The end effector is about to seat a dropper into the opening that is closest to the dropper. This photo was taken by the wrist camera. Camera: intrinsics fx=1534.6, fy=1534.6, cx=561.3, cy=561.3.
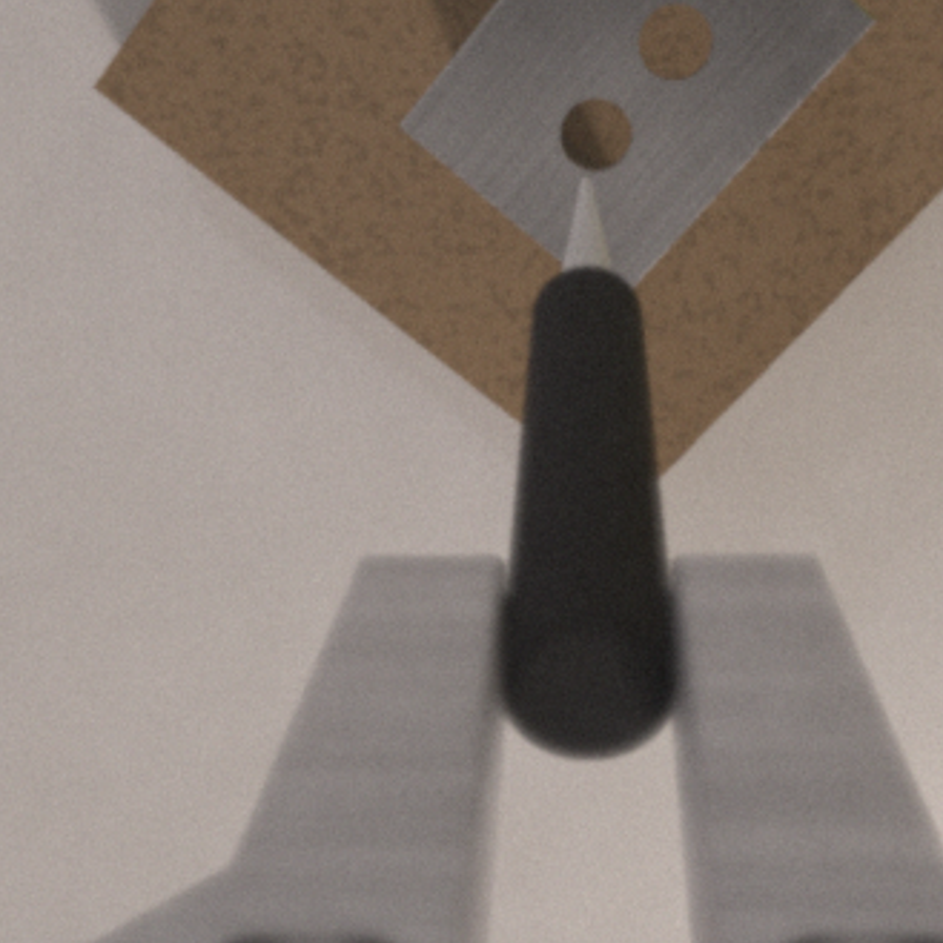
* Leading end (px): [586, 182]
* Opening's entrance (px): [596, 135]
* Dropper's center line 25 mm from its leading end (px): [586, 243]
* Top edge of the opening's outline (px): [596, 98]
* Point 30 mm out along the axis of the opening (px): [597, 194]
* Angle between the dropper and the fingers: 0°
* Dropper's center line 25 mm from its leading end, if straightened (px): [586, 243]
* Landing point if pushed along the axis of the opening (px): [586, 136]
